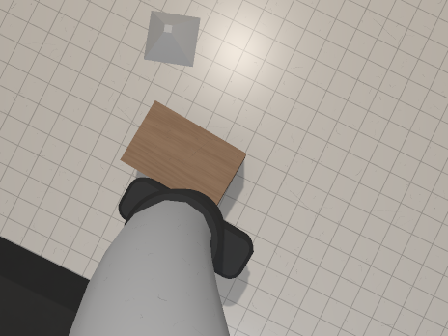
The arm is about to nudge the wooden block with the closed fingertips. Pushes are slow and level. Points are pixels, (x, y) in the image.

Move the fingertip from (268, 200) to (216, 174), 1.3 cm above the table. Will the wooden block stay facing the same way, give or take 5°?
Yes
